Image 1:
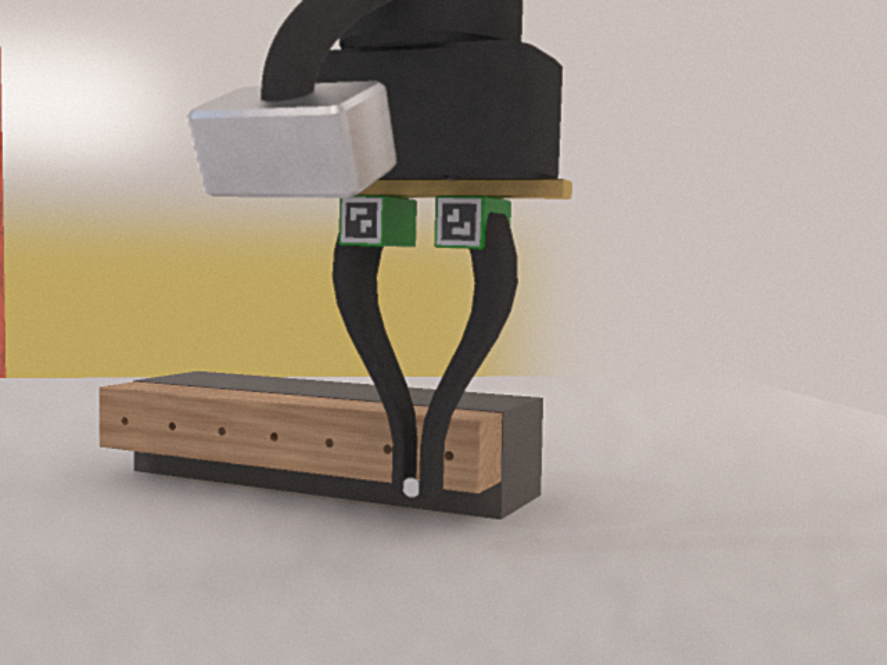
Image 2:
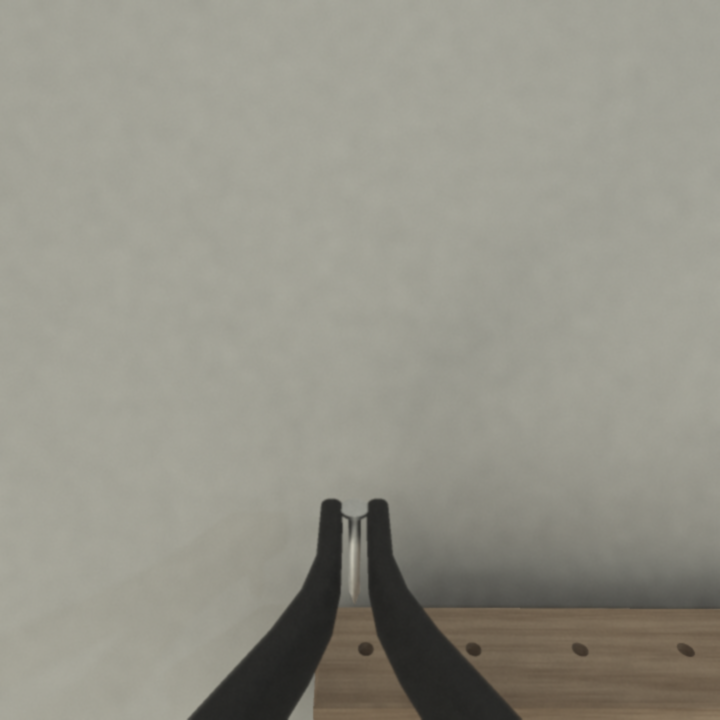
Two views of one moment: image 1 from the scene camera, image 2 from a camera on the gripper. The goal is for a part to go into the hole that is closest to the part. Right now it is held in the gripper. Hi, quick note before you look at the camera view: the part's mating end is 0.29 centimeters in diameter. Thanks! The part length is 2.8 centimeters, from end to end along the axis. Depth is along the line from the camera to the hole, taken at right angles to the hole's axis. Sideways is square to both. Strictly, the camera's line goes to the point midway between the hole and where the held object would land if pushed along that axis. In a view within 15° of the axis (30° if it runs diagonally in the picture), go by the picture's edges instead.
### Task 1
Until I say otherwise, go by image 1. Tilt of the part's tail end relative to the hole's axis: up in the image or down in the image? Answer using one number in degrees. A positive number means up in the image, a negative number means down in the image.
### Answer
-1

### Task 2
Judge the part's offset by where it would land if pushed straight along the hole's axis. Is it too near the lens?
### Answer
Yes

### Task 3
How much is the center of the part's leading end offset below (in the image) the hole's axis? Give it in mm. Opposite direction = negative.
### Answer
5

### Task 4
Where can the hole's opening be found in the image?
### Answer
x=449, y=455

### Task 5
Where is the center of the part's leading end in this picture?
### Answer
x=444, y=472

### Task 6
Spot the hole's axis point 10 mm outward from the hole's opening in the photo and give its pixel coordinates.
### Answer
x=437, y=460

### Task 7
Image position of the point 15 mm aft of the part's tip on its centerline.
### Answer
x=427, y=480

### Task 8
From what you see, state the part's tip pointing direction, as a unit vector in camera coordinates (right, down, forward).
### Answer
[0.40, -0.06, 0.91]

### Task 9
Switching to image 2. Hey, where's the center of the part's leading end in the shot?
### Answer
x=354, y=603

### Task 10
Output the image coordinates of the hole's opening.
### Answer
x=365, y=648

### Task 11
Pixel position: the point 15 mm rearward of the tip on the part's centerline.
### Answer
x=354, y=554

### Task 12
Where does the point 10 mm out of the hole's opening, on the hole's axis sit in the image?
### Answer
x=367, y=618

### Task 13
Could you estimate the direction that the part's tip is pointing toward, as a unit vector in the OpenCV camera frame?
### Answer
[0.00, 0.92, 0.38]

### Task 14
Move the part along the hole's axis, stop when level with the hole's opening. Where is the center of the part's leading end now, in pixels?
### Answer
x=353, y=634

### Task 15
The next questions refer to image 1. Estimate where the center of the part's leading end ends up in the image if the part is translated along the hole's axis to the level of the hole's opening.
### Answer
x=455, y=467

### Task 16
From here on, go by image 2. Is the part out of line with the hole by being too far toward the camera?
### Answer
No

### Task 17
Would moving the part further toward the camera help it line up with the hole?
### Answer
Yes
